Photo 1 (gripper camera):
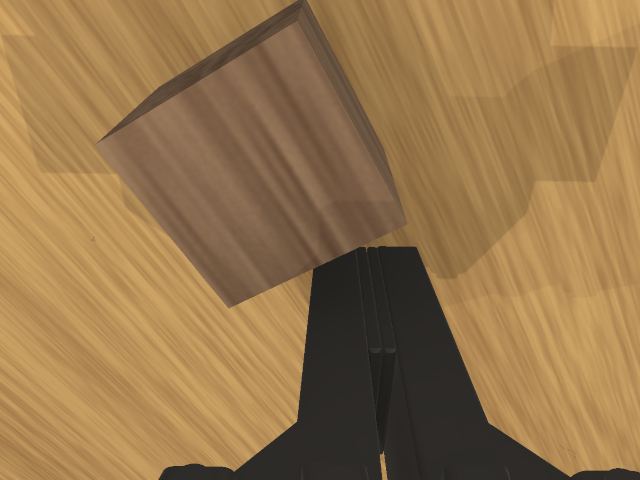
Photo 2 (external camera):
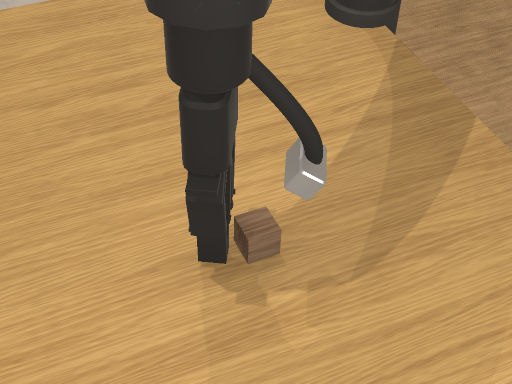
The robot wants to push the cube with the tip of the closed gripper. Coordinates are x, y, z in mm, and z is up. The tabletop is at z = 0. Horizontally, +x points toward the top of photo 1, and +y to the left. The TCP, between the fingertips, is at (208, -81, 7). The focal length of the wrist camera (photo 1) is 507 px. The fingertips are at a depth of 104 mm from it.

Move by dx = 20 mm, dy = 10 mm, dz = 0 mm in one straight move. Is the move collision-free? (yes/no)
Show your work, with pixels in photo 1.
Path of the gripper's tip: (362, 294) to (315, 207)
Height above the table: 7 mm to 7 mm
After 9 mm, a finger hits the cube at (283, 281).
Answer: no
